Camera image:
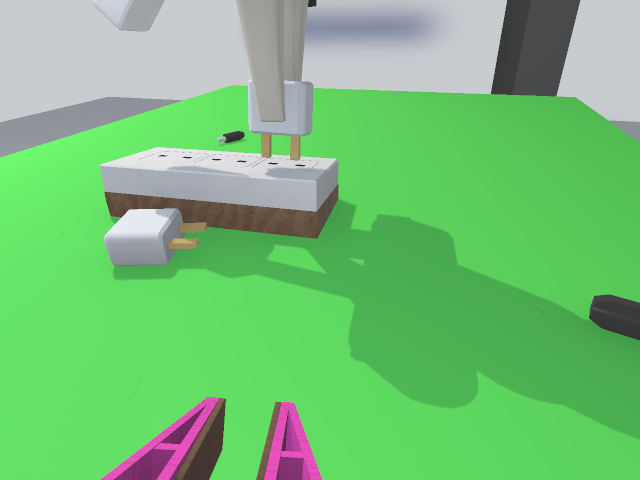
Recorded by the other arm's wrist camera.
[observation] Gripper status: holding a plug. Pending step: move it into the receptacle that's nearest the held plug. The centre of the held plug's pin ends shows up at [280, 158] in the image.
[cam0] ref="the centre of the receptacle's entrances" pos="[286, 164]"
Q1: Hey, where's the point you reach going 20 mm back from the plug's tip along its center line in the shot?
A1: [280, 130]

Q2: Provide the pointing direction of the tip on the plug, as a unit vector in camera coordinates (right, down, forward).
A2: [-0.04, 0.94, 0.35]

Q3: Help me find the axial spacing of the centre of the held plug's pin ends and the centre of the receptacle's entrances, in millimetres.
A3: 7.9 mm

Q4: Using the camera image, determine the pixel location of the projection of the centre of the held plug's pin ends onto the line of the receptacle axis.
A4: [286, 154]

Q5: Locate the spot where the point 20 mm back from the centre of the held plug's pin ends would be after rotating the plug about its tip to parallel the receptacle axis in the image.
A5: [279, 130]

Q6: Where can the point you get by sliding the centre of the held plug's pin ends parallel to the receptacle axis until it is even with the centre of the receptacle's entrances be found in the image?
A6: [281, 169]

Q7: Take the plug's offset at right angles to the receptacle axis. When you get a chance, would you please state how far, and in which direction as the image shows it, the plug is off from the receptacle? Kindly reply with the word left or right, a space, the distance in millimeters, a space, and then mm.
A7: left 4.2 mm

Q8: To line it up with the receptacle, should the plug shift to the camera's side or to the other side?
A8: the other side

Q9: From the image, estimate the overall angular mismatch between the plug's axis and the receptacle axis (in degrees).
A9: 3 deg
